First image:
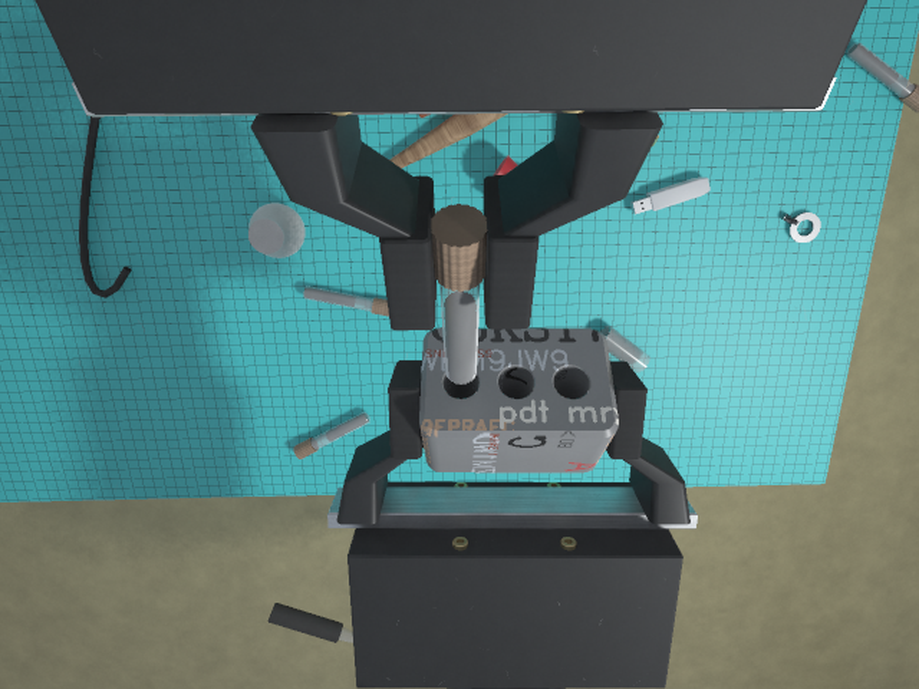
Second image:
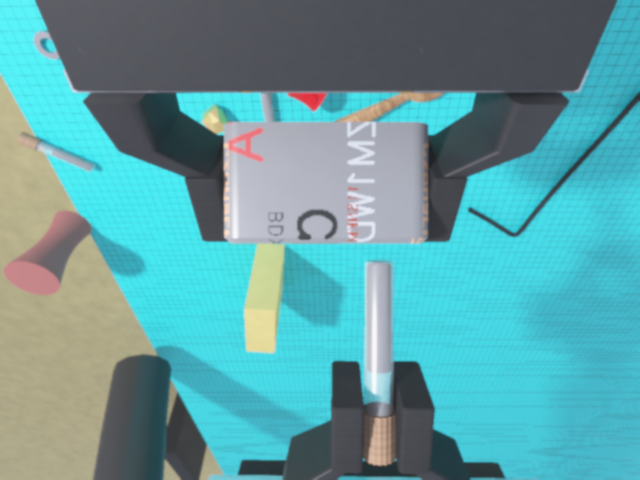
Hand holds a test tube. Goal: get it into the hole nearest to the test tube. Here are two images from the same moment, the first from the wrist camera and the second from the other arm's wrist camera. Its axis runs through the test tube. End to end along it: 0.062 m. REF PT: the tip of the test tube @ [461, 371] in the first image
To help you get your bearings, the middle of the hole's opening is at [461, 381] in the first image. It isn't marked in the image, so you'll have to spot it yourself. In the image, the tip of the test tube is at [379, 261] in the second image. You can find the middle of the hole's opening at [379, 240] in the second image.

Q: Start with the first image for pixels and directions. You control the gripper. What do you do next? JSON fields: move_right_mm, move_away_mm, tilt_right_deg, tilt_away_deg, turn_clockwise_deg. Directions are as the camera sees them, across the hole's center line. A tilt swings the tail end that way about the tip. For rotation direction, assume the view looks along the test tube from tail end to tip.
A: {"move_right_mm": 0.0, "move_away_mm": 0.0, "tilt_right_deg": 0, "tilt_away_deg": 0, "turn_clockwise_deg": 0}
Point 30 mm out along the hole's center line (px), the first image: [460, 328]
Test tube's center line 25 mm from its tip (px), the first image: [460, 325]
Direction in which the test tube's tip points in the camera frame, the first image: [0.00, 0.52, 0.85]
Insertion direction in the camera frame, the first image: [0.00, 0.52, 0.85]
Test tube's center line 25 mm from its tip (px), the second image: [379, 339]
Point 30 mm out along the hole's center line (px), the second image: [379, 335]
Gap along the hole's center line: 6 mm
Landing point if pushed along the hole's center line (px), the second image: [379, 240]
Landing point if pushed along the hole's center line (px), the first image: [461, 381]

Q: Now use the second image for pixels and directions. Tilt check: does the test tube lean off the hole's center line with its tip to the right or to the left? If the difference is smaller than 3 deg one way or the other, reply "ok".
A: ok
